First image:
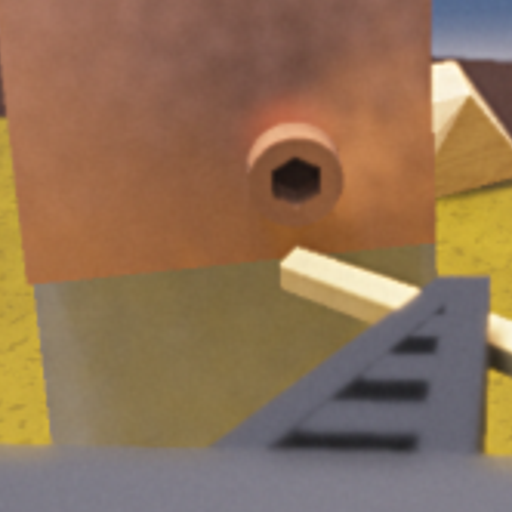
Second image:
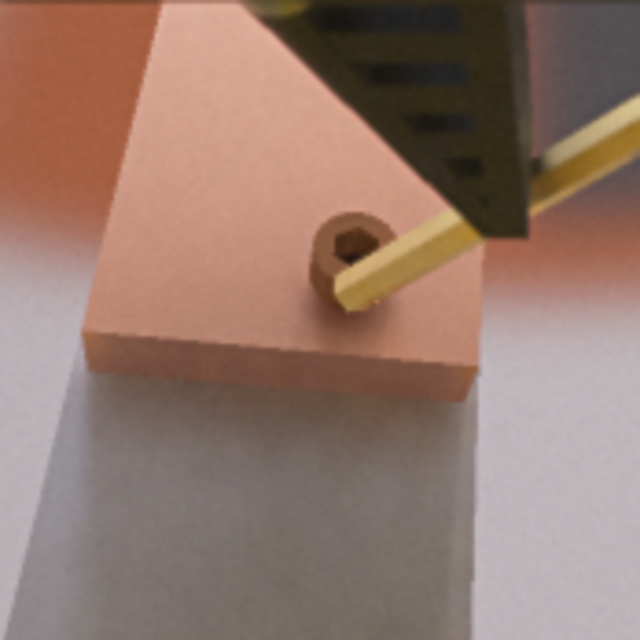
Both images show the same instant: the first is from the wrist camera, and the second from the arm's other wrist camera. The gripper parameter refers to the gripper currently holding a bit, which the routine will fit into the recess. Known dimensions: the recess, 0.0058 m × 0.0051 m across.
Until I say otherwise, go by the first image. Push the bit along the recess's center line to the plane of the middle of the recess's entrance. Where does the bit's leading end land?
(295, 256)
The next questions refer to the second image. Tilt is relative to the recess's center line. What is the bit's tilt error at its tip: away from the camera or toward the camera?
The tip is off by 6° toward the camera.
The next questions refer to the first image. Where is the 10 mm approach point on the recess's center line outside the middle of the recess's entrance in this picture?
(300, 214)
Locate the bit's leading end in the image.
(296, 270)
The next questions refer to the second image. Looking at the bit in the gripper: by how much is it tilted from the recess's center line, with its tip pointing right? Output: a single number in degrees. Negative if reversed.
-34
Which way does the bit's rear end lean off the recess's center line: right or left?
Right
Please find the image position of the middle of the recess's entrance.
(356, 247)
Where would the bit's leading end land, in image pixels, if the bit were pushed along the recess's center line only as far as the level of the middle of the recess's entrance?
(345, 310)
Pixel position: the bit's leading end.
(348, 293)
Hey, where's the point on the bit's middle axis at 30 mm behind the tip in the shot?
(552, 176)
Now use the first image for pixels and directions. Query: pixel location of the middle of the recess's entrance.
(296, 182)
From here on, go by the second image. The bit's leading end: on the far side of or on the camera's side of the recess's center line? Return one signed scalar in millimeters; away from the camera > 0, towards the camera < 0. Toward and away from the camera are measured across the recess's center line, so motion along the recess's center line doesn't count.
-8.4
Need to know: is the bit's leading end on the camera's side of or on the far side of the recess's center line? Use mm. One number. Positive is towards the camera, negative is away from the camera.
8.4
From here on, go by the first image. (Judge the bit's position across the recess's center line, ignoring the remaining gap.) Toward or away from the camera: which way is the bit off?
Away from the camera
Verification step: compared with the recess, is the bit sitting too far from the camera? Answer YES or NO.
YES
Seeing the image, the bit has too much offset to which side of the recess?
The left
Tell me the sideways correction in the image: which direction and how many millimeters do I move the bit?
Right, 1.1 mm
